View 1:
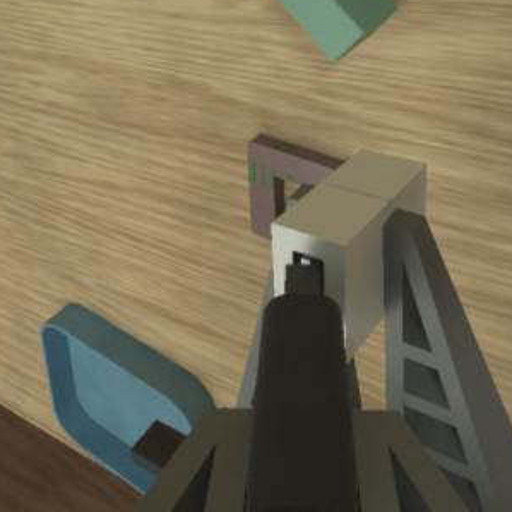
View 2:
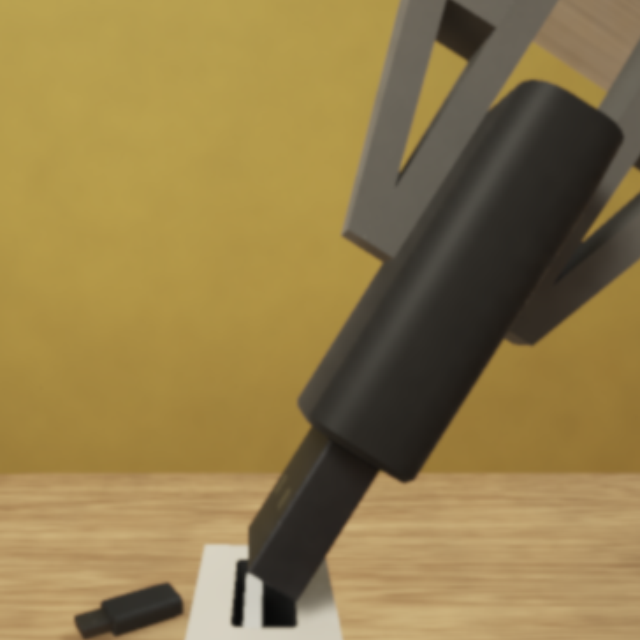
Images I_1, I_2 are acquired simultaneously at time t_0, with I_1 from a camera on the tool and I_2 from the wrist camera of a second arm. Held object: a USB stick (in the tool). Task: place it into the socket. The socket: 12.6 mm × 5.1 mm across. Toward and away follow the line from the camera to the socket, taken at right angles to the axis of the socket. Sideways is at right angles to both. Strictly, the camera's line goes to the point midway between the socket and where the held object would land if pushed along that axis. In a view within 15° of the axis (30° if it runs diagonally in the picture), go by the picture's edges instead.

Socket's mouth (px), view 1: (308, 294)
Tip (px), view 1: (302, 303)
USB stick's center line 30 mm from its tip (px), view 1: (302, 479)
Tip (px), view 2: (269, 563)
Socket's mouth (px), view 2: (264, 590)
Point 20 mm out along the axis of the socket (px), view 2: (265, 351)
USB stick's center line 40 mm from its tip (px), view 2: (528, 151)
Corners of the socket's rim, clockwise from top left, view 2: (236, 558), (292, 559), (298, 628), (229, 627)
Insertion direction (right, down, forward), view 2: [0.00, 0.99, 0.13]
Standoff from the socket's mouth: 2.3 mm
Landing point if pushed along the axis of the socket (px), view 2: (268, 589)
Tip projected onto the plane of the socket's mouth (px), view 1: (311, 294)
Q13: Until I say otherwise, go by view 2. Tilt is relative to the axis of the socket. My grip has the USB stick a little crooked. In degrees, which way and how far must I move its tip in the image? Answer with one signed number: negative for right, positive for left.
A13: -31.6°
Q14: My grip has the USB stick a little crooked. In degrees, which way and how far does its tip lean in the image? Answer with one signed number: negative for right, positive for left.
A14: 31.6°
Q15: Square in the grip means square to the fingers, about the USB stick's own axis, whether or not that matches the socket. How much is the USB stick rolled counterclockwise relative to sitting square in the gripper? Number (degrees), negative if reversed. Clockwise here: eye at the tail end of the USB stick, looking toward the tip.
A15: 0.0
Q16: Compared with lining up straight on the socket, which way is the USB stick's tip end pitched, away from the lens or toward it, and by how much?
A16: Toward the lens, 6.7°
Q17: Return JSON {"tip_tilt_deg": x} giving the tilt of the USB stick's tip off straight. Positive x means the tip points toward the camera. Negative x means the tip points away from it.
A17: {"tip_tilt_deg": 6.7}
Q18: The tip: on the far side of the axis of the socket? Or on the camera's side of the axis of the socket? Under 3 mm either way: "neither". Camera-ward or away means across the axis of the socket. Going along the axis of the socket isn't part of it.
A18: neither
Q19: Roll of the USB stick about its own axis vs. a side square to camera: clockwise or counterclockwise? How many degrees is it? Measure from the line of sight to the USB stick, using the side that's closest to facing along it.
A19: Counterclockwise, 11.2 deg
